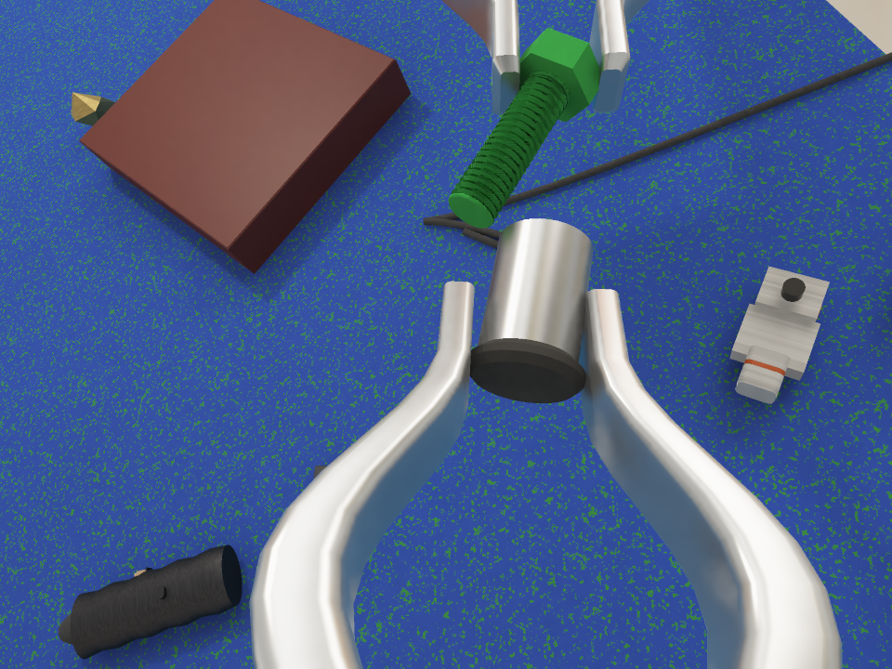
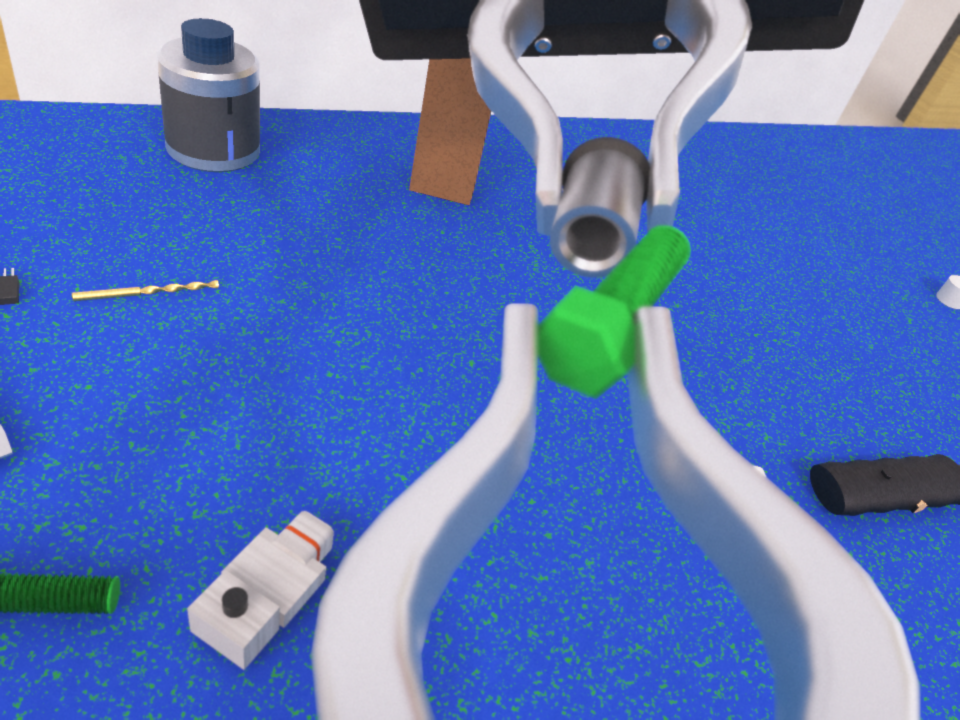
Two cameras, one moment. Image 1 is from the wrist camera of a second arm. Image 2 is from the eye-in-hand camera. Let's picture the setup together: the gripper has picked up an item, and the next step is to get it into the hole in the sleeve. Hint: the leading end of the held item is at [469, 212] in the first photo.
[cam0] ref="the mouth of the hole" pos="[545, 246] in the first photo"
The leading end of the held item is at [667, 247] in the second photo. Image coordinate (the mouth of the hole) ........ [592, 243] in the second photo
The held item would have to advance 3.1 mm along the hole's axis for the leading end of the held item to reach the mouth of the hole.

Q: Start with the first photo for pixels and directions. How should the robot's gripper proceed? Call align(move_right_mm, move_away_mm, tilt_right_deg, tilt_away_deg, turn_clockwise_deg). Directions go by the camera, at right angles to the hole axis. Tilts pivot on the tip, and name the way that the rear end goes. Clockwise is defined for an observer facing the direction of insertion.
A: align(15.3, 2.0, -19, 6, 0)
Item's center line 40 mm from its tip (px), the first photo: [565, 63]
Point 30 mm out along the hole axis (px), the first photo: [565, 125]
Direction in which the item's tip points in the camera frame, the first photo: [-0.50, 0.82, -0.28]
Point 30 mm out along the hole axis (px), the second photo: [570, 337]
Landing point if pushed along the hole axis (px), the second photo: [668, 238]
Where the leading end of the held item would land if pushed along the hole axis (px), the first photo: [466, 226]
